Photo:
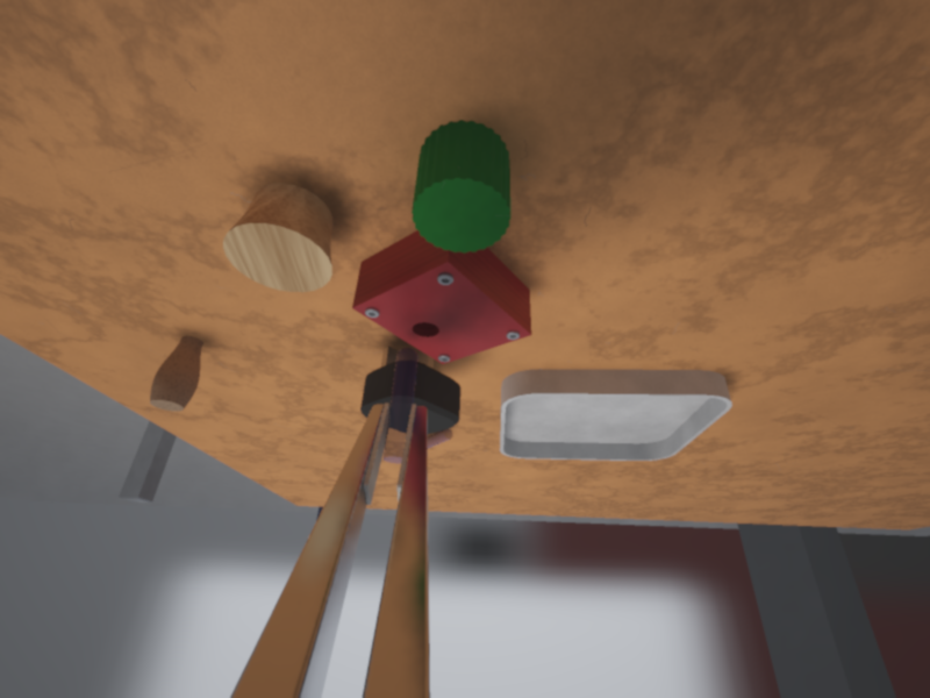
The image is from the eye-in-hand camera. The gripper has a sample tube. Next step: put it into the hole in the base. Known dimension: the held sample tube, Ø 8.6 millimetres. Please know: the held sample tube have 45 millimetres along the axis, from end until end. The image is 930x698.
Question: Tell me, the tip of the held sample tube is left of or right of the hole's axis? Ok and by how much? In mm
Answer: Left, 6 mm
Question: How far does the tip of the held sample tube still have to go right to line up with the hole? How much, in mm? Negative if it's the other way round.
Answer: 6
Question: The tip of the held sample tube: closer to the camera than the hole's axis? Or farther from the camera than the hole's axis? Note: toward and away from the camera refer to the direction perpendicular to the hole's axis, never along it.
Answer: Farther
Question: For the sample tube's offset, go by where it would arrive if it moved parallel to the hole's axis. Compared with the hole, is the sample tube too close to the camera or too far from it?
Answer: Too far
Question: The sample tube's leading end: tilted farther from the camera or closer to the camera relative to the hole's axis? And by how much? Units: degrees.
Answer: 0°
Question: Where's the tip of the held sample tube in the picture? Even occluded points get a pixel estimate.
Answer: (408, 349)
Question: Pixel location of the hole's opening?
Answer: (425, 329)
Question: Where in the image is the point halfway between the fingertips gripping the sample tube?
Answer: (401, 412)
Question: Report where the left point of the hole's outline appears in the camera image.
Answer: (412, 328)
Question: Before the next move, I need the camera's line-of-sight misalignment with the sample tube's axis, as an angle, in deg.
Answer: 61°
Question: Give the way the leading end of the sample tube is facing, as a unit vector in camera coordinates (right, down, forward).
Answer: [0.04, -0.87, 0.49]
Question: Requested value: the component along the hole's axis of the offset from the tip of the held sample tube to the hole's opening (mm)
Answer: 7 mm
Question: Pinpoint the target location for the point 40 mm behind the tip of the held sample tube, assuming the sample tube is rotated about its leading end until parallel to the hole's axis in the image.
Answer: (397, 445)
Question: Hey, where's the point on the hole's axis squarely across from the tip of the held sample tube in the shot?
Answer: (424, 344)
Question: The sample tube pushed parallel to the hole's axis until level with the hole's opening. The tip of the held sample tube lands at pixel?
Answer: (409, 334)
